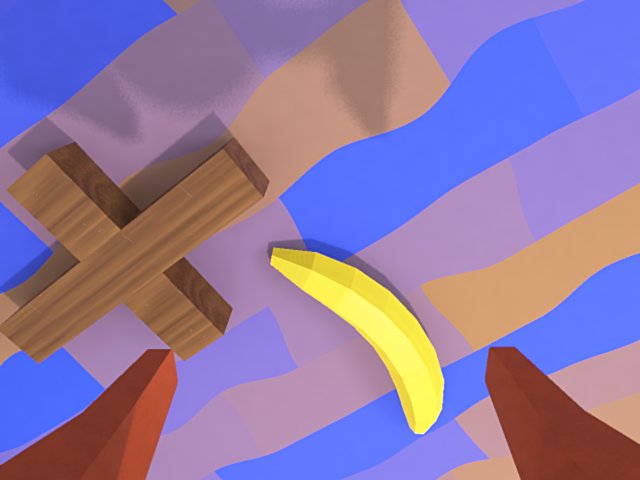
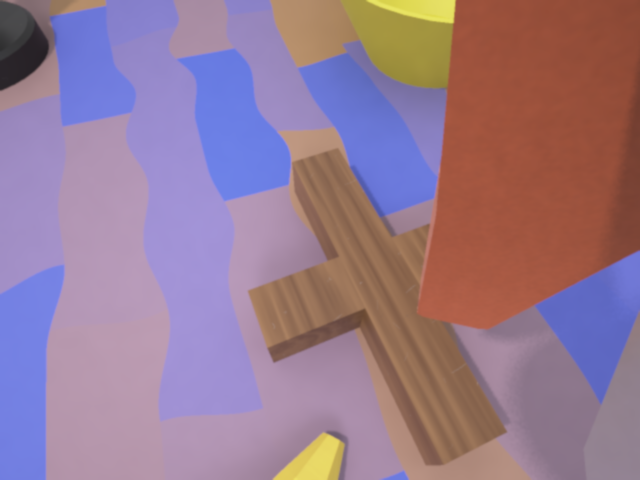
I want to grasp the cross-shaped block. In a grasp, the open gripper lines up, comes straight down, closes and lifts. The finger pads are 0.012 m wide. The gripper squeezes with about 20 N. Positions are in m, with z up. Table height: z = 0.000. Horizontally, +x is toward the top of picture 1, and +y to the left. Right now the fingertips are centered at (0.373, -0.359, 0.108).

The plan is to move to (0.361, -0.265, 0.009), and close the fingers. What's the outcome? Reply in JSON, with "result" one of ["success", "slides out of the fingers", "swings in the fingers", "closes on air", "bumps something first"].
{"result": "success"}
